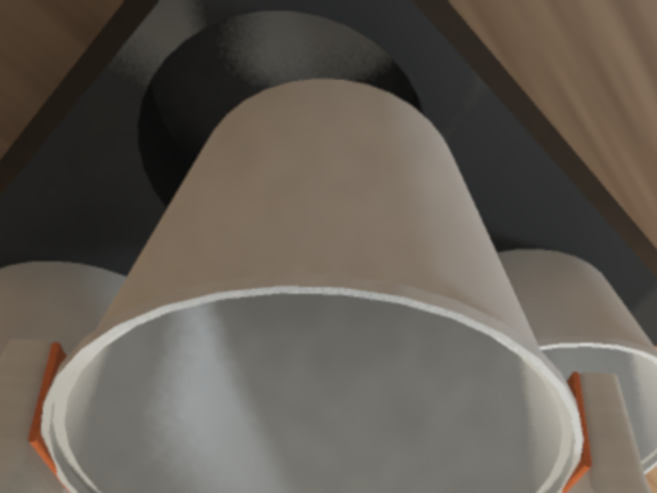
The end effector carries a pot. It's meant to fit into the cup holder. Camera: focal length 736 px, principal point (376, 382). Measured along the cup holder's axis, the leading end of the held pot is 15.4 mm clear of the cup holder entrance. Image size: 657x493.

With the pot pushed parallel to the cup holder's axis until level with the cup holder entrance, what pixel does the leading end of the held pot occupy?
(326, 155)
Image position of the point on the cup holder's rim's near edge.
(276, 11)
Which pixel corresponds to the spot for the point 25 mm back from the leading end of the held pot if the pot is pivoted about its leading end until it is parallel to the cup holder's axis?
(335, 287)
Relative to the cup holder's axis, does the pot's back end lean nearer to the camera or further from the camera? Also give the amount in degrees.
0°
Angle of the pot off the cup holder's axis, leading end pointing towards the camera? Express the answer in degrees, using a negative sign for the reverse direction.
0
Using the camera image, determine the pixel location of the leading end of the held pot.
(329, 200)
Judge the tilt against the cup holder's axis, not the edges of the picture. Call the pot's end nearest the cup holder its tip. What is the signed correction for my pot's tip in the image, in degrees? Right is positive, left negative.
-4°
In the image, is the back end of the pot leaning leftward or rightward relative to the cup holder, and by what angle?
Leftward, 4°
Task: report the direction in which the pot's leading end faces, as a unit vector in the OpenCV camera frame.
[-0.01, -0.79, 0.62]
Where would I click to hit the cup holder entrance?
(286, 155)
